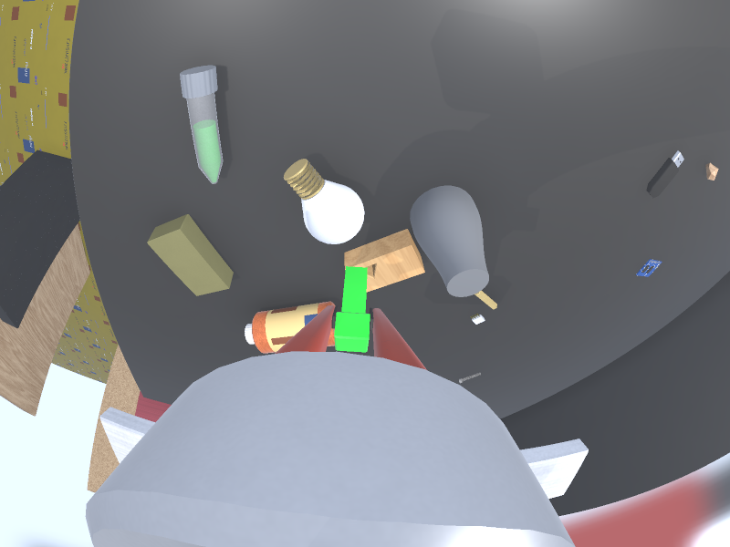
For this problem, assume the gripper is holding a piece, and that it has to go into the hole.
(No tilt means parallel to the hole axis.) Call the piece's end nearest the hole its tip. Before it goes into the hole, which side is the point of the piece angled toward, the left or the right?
It's angled toward the right.

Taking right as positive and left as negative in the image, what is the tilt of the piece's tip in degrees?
6.3°

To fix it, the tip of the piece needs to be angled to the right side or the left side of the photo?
It needs to be angled to the left side.

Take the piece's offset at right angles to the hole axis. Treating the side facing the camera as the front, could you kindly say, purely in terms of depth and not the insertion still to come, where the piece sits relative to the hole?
In front of it

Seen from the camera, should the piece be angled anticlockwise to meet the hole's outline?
Yes

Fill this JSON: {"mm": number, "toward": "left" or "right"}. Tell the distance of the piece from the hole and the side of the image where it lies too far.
{"mm": 8.3, "toward": "left"}

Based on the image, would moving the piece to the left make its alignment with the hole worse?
Yes

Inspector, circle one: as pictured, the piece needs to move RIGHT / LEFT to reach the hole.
Right

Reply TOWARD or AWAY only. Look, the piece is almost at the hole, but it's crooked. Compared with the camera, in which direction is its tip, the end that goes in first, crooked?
TOWARD
